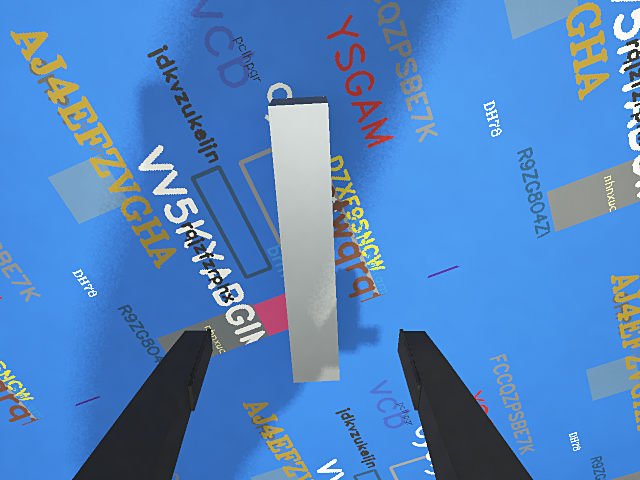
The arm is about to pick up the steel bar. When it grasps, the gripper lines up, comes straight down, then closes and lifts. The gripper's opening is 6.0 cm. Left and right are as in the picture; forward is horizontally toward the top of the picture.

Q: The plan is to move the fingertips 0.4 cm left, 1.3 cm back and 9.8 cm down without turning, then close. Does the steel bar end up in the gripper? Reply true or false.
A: true

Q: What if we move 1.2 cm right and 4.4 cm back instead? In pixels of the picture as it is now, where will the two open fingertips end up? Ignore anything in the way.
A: [256, 441] and [422, 440]

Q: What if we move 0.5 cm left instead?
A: [197, 339] and [383, 339]

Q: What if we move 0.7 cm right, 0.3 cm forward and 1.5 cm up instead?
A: [225, 361] and [432, 361]

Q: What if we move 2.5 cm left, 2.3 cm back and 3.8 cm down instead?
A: [173, 329] and [318, 330]

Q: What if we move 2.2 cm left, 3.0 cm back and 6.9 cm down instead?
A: [200, 306] and [324, 307]

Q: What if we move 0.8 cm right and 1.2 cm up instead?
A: [232, 364] and [433, 364]

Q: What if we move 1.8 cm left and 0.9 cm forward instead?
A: [150, 315] and [343, 316]

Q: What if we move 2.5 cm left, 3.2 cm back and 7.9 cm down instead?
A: [198, 299] and [317, 300]
